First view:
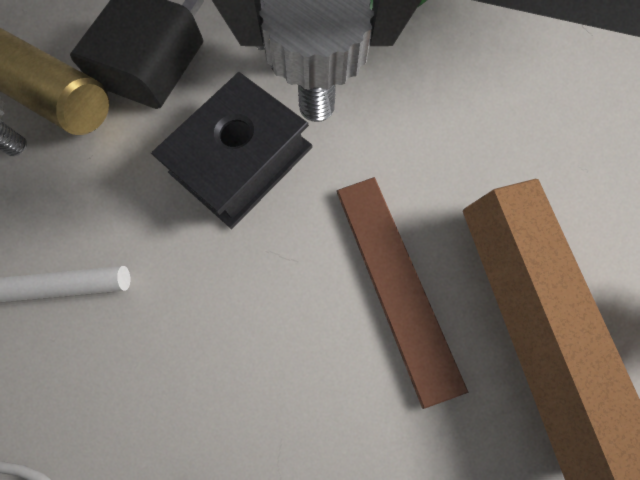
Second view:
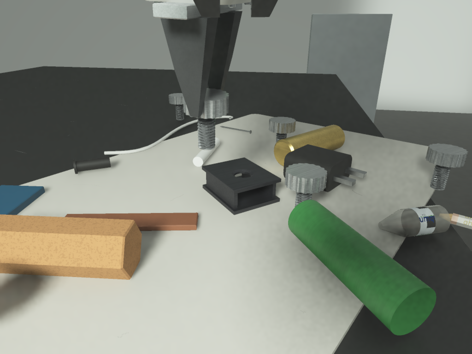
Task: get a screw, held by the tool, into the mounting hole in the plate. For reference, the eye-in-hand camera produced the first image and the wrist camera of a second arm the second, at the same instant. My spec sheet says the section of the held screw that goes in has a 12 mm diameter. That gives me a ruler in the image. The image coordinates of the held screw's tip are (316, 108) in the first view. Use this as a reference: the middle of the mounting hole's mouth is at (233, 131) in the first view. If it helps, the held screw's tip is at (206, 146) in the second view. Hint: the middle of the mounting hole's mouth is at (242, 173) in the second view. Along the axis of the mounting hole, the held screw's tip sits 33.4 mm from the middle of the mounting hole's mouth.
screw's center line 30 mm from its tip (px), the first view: (316, 33)
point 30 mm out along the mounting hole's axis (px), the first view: (211, 84)
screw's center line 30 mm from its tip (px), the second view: (206, 103)
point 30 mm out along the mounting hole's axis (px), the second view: (243, 137)
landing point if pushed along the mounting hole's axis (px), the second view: (208, 190)
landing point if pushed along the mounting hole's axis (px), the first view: (323, 158)
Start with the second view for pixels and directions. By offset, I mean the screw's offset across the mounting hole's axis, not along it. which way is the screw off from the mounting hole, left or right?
left
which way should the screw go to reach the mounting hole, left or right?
right
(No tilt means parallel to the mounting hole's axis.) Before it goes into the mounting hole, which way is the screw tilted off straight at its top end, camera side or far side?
Camera side
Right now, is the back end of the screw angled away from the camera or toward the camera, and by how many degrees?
Toward the camera, 5 degrees
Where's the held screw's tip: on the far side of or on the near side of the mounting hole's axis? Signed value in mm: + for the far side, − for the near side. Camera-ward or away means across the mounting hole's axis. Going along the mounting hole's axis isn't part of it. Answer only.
-31.4
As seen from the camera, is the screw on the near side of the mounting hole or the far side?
near
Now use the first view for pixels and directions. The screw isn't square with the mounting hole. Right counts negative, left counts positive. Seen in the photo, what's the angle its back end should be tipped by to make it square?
5°
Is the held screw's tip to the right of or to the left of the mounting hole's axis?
right
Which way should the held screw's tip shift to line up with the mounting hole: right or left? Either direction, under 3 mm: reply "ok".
left
